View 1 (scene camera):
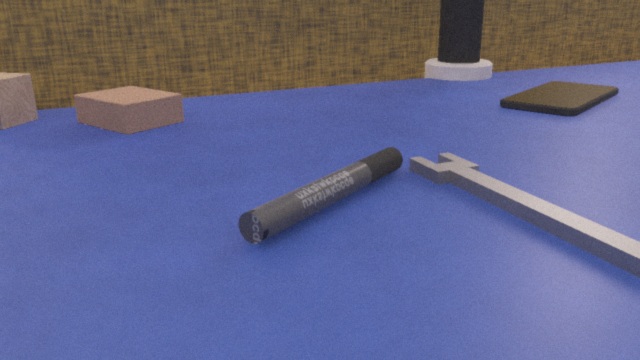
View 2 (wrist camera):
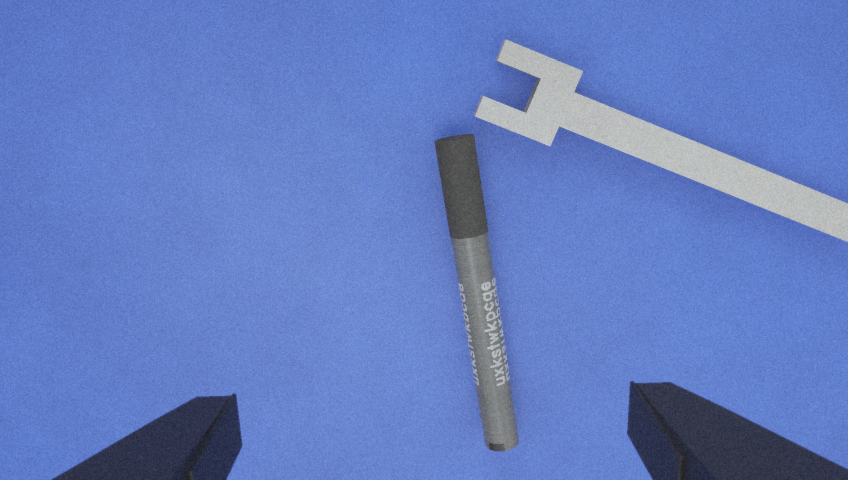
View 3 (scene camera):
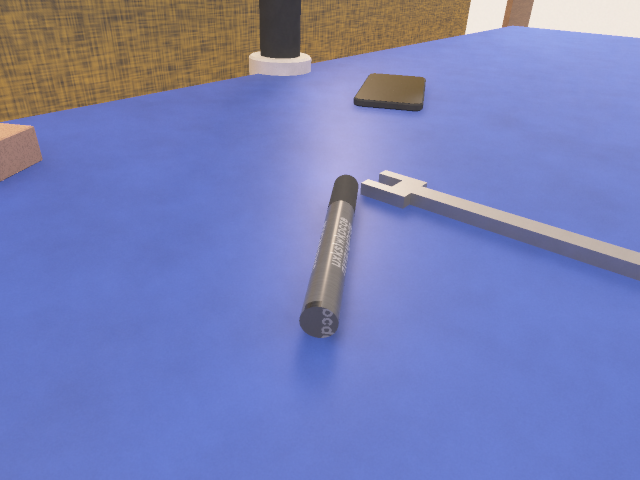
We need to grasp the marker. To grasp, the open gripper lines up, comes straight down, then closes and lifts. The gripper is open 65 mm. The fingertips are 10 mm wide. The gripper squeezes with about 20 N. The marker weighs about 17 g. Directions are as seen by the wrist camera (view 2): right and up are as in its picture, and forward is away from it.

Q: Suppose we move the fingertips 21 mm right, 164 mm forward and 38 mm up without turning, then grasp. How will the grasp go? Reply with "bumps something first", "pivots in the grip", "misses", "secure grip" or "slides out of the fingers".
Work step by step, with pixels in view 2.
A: Open fingertips: [401, 222] and [555, 217]
Their height above the table: 4 mm
Way in: clear.
The fingers overlap it by 12 mm from their tips.
Width at the pads: 16 mm
Once gripped, the pads press on it head-on.
Weight: about 17 g
Center of mass: [479, 298], 32 mm horizontally from the middle of where it's gripped
The pads can hold that.
Answer: secure grip
